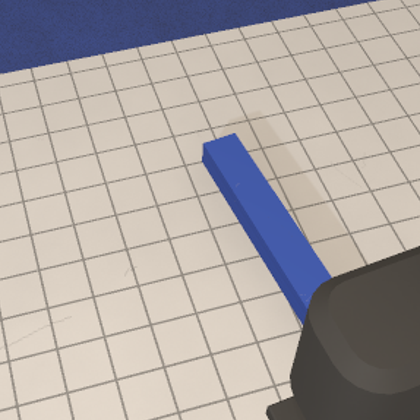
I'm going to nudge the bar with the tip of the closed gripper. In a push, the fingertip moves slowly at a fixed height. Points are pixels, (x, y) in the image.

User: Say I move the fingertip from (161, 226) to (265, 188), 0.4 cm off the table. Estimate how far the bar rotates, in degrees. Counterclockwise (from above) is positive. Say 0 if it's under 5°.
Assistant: -25
